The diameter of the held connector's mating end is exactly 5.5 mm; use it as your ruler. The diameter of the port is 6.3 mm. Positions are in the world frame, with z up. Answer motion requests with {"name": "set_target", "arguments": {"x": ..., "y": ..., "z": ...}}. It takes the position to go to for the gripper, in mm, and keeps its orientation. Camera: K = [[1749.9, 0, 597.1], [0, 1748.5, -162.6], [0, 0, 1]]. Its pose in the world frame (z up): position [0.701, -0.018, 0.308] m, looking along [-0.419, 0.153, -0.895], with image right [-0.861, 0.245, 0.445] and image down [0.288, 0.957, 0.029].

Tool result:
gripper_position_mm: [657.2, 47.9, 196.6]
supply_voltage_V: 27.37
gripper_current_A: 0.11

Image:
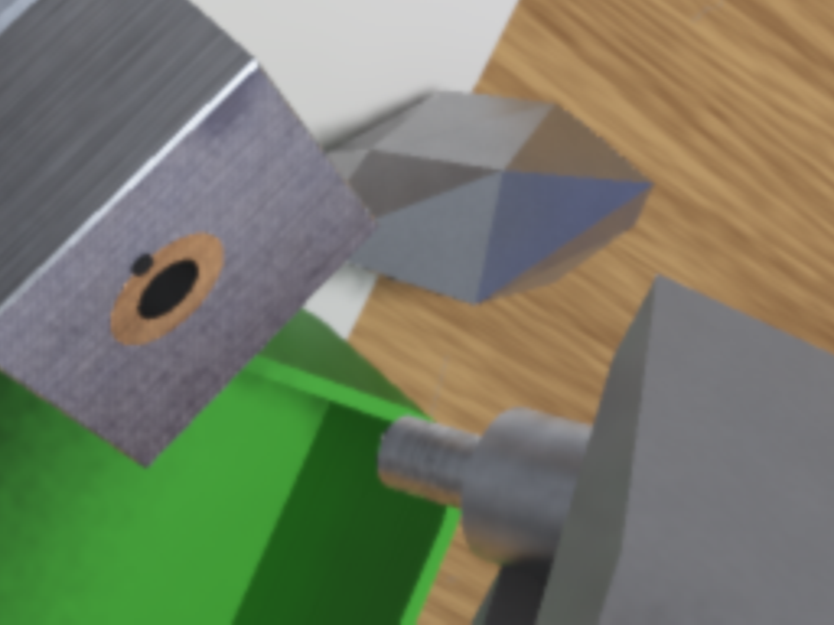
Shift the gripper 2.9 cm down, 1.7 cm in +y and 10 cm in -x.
{"name": "set_target", "arguments": {"x": 557.2, "y": 64.9, "z": 167.6}}
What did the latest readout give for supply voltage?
27.37 V
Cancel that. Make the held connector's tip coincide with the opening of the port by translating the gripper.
{"name": "set_target", "arguments": {"x": 667.0, "y": 35.9, "z": 175.8}}
